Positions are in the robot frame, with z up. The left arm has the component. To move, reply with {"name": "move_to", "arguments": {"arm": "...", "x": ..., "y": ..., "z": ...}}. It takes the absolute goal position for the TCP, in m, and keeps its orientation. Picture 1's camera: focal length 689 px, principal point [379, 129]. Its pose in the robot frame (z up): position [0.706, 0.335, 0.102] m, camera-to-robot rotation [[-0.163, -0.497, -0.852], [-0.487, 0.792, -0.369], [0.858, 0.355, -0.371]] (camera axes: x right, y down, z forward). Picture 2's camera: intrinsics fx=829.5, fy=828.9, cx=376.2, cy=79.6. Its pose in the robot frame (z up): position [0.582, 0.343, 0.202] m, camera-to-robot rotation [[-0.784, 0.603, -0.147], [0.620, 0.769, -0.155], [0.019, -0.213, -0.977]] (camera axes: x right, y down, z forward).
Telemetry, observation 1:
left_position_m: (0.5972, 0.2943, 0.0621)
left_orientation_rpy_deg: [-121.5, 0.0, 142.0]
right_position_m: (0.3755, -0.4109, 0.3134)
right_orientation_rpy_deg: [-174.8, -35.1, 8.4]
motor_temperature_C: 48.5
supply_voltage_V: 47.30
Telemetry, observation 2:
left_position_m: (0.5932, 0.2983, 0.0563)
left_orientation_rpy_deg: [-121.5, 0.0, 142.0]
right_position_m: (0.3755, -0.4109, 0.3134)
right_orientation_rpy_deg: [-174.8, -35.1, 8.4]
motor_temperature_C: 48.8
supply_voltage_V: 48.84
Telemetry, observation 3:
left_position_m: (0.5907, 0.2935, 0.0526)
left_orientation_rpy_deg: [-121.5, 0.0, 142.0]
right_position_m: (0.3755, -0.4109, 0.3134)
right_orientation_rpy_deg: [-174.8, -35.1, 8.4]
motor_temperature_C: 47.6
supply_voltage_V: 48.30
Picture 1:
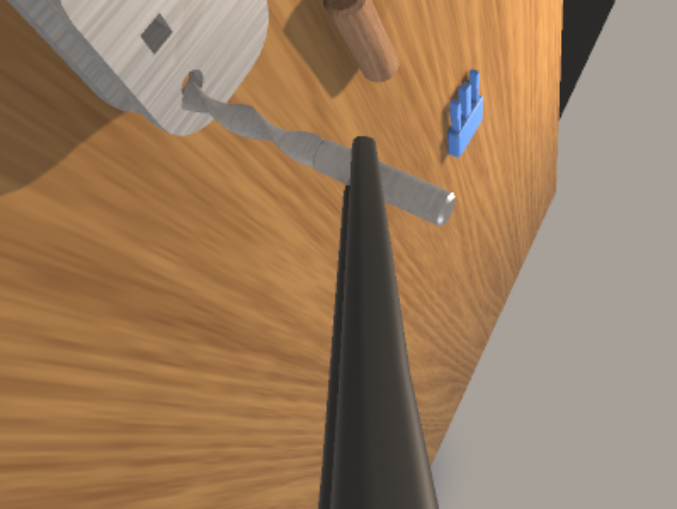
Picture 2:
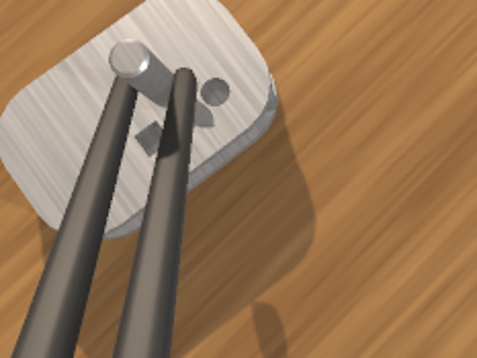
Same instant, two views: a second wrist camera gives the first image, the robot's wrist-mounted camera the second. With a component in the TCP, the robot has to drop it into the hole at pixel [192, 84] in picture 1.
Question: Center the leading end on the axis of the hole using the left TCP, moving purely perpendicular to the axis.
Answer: {"name": "move_to", "arguments": {"arm": "left", "x": 0.5842, "y": 0.2883, "z": 0.0526}}
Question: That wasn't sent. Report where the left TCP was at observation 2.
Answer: (0.5932, 0.2983, 0.0563)
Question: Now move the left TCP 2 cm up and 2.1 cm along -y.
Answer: {"name": "move_to", "arguments": {"arm": "left", "x": 0.5907, "y": 0.2725, "z": 0.0726}}
